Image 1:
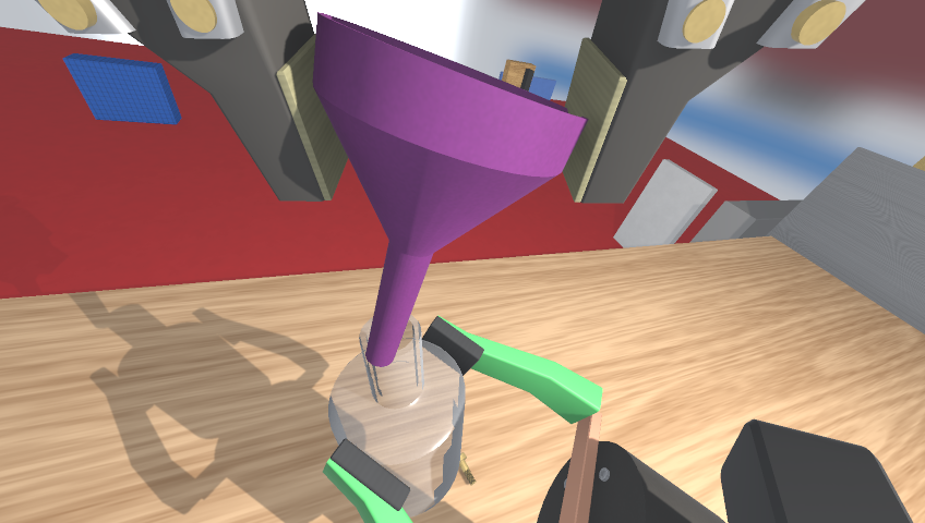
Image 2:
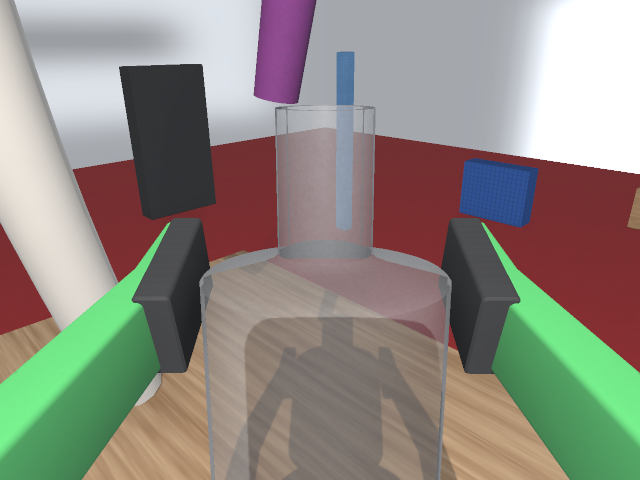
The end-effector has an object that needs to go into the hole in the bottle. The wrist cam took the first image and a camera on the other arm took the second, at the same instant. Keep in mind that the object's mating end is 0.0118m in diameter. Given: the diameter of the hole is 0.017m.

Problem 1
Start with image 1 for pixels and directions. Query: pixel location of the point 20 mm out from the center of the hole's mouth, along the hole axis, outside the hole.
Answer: (384, 291)
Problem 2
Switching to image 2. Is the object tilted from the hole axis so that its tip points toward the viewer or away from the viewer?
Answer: away
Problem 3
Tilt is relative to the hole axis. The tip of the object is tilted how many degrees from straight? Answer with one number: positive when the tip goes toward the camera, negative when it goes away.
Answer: -14°
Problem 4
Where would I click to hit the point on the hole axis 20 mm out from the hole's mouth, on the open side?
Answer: (325, 8)
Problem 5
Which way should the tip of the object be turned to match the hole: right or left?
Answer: Right
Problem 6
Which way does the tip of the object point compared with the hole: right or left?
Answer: Left
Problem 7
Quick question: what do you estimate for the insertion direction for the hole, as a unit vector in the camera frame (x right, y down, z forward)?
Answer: [0.00, 0.98, 0.21]
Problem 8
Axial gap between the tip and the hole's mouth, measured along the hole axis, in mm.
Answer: 1.8 mm
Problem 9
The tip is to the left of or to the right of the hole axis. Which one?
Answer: left
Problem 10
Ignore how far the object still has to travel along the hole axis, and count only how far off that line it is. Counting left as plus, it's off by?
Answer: 10.5 mm
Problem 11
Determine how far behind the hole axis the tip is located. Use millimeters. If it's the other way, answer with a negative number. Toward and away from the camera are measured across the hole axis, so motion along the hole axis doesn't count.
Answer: -3.0
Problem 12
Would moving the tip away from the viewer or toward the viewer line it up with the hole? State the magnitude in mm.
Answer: away, 3.0 mm
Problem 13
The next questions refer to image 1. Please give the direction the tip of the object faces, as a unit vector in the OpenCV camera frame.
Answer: [-0.32, 0.79, 0.52]
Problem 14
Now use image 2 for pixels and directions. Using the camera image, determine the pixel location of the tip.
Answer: (276, 98)
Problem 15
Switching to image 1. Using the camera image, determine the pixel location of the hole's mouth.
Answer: (390, 332)
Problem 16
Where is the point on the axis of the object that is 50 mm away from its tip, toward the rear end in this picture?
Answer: (418, 224)
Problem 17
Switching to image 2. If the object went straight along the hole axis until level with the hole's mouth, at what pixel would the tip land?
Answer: (276, 107)
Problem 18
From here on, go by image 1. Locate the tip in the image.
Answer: (380, 354)
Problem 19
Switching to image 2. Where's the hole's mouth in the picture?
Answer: (325, 108)
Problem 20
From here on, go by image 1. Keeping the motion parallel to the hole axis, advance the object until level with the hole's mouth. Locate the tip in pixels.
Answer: (380, 358)
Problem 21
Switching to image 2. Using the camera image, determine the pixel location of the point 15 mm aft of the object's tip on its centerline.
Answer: (286, 20)
